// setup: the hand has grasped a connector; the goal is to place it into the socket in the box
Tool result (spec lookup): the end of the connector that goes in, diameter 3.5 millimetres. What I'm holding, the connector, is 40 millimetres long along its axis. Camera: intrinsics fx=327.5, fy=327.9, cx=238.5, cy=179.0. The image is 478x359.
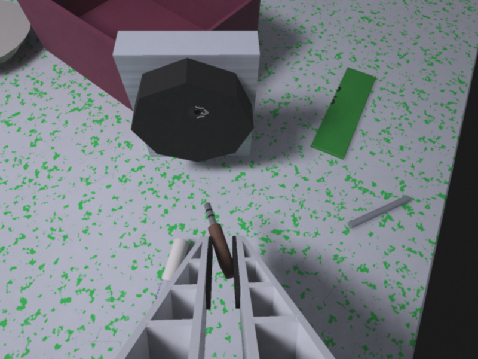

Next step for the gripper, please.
Tilt the connector's rear end 15° left and 9° away from the camera, pivoting on its tip. Shift the connector 5.6 mm left and 16.9 mm toward the camera. Then guide it straight in.
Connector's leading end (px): (206, 203)
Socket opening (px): (197, 112)
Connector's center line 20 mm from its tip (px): (217, 237)
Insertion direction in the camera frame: [-0.04, -0.87, 0.49]
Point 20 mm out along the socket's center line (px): (196, 143)
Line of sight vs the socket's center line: 49°
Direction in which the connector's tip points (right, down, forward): [-0.32, -0.76, 0.57]
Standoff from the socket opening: 45.1 mm
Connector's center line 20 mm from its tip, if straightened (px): (206, 241)
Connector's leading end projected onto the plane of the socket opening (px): (207, 132)
